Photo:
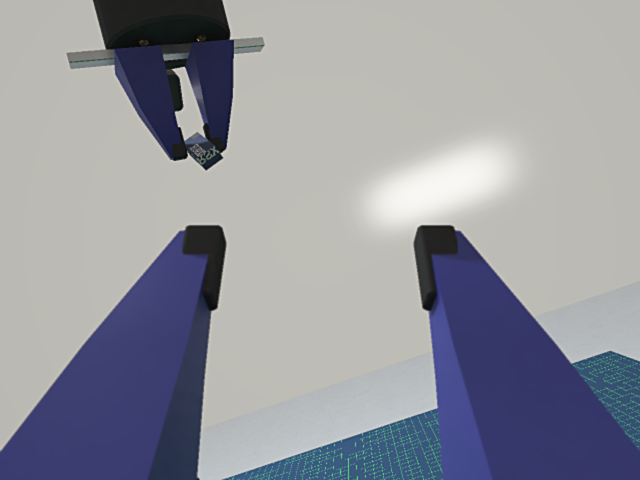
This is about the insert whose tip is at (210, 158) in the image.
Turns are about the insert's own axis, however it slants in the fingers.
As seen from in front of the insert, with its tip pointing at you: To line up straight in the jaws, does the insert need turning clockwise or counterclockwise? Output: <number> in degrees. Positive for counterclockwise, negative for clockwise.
-26
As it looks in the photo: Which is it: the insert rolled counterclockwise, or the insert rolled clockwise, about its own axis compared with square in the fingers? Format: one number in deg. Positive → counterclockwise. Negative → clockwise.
26
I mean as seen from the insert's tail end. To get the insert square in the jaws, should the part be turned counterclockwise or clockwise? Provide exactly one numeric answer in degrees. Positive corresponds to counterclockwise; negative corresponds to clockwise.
26
